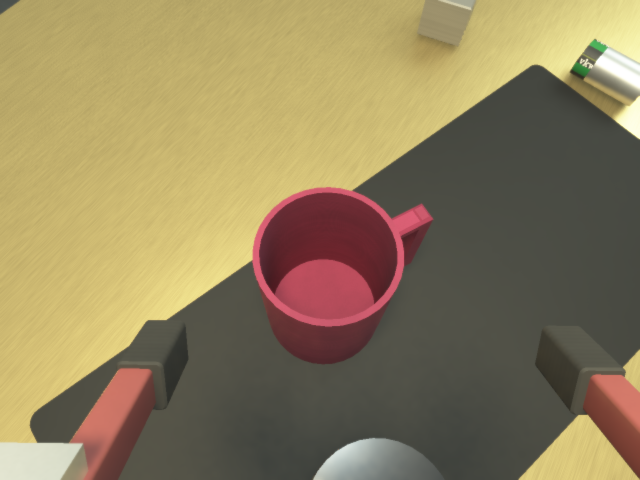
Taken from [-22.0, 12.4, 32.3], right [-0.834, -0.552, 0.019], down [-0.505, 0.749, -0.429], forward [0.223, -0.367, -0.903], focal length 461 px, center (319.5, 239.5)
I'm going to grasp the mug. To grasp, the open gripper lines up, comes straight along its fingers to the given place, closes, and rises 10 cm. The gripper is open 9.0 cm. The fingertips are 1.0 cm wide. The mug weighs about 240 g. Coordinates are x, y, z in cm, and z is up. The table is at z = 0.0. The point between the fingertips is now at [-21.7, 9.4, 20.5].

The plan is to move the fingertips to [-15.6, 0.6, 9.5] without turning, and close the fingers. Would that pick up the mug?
No.

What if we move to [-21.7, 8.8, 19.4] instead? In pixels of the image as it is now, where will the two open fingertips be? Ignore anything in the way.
[213, 330] and [528, 334]
